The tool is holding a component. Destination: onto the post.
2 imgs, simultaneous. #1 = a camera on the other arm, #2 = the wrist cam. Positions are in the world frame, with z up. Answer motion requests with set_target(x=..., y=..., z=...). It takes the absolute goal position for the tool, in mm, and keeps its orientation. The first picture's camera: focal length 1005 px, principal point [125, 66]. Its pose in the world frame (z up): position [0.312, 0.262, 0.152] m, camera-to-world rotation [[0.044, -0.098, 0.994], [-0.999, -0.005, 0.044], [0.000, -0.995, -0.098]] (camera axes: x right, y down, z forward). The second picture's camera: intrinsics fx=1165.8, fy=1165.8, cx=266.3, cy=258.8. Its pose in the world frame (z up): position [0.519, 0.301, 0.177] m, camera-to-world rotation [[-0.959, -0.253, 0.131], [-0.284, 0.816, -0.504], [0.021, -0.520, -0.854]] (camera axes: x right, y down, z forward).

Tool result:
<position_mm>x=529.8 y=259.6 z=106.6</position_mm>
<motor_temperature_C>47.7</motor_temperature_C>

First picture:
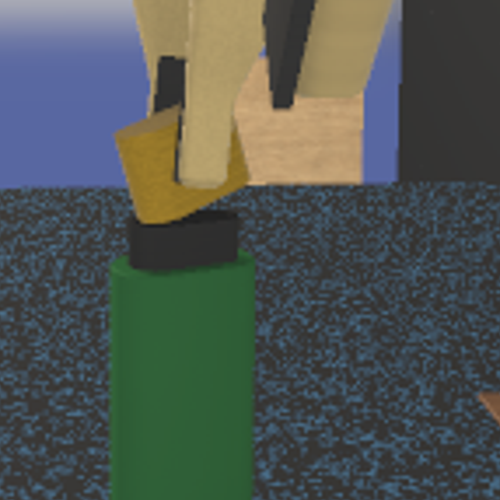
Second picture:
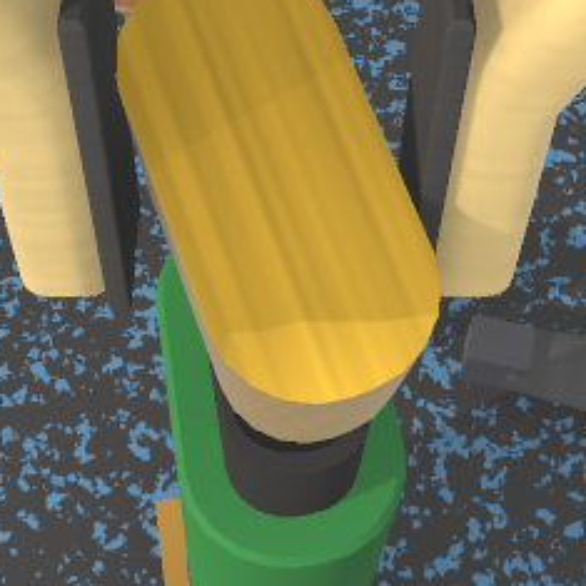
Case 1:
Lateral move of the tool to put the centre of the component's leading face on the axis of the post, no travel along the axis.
set_target(x=528.3, y=262.2, z=106.6)
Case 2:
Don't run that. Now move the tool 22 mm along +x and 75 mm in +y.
set_target(x=551.8, y=334.6, z=106.6)
